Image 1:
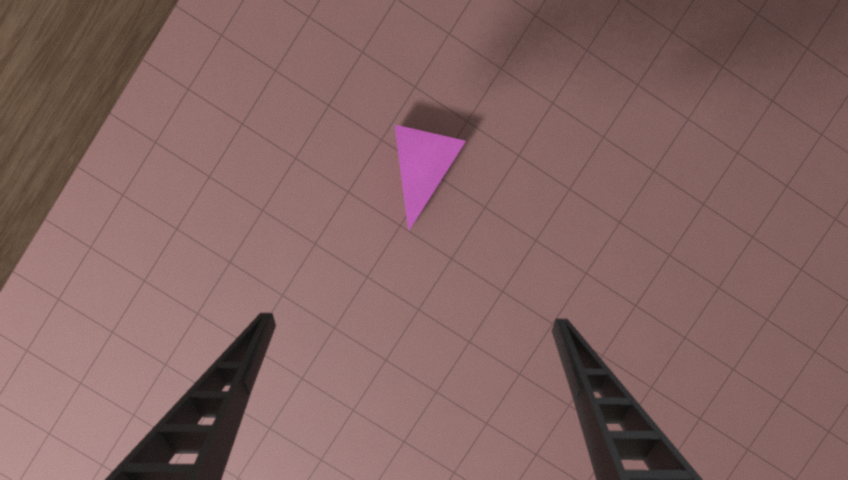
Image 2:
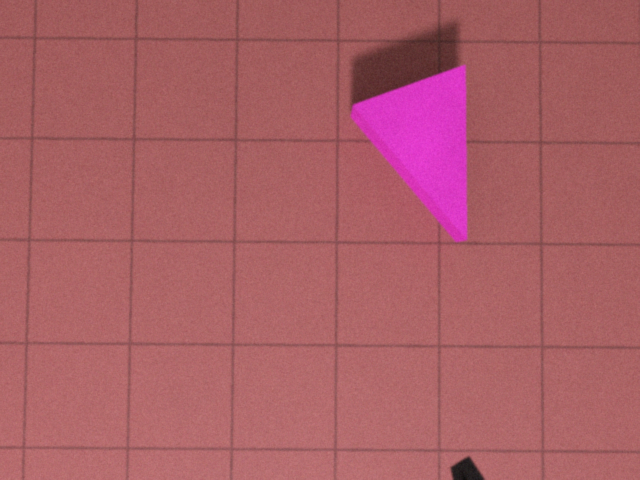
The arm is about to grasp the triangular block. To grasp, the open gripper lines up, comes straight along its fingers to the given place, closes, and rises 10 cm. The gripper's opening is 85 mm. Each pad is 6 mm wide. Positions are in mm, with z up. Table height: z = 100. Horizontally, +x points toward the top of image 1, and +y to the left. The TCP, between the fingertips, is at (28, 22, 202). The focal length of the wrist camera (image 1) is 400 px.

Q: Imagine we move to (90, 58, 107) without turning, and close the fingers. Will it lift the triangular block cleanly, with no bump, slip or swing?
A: No.

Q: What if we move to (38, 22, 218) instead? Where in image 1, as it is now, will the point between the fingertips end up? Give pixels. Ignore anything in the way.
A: (414, 300)

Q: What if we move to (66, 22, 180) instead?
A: (415, 200)

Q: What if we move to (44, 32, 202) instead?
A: (383, 270)

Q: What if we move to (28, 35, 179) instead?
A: (379, 306)

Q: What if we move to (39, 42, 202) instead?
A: (350, 288)

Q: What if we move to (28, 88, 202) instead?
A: (198, 322)
